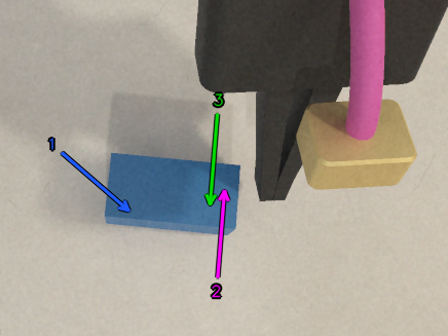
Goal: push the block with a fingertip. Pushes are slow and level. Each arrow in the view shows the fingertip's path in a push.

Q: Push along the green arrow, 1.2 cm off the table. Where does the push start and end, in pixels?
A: From (217, 114) to (210, 203)

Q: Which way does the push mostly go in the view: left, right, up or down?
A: down

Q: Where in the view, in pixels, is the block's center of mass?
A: (171, 195)

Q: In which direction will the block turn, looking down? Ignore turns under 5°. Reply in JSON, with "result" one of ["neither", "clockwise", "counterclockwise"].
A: {"result": "clockwise"}
